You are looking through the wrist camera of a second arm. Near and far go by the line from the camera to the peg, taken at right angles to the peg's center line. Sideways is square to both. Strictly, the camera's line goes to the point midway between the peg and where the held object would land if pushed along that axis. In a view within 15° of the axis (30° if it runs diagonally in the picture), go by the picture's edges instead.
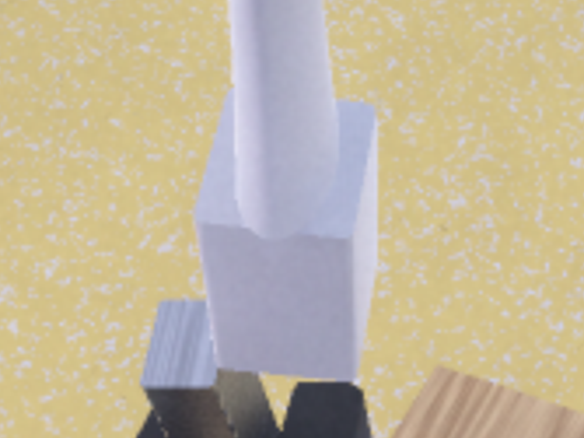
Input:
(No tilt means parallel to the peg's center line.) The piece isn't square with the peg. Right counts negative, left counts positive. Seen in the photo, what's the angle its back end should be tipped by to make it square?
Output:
8.5°
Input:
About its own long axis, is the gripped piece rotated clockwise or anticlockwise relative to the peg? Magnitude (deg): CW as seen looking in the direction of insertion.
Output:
1.1 deg clockwise
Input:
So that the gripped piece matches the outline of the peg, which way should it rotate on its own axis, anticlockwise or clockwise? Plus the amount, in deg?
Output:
1.1 deg anticlockwise
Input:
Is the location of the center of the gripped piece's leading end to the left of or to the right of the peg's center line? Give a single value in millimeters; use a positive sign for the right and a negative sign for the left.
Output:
+8.1
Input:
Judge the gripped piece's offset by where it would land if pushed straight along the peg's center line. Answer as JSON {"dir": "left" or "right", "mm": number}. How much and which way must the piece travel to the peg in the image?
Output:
{"dir": "left", "mm": 8.1}
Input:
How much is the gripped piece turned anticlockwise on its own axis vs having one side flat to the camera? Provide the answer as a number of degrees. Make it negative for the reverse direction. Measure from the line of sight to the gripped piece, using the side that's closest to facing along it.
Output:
-12.1
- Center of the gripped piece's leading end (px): [300, 311]
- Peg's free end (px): [186, 342]
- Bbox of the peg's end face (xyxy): [139, 299, 232, 386]
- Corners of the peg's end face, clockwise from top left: [160, 299], [232, 299], [214, 386], [139, 386]
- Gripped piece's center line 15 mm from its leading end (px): [288, 154]
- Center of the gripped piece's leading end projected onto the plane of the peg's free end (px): [308, 336]
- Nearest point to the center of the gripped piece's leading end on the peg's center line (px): [175, 316]
